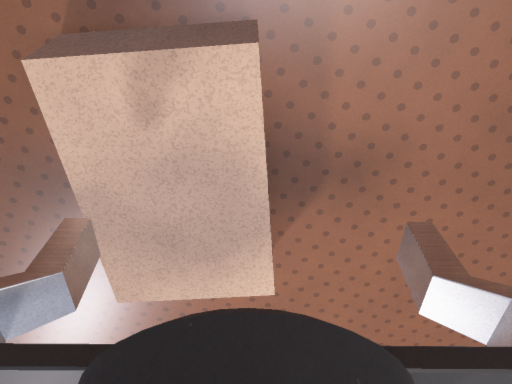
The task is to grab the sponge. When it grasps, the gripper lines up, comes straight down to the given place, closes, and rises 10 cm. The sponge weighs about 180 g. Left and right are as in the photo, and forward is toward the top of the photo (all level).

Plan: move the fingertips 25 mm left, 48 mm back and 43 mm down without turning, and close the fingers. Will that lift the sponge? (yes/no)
yes

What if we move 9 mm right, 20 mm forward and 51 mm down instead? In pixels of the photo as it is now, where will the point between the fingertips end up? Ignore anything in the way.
(272, 112)

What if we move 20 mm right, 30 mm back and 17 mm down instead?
(302, 268)

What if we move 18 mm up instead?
(248, 283)
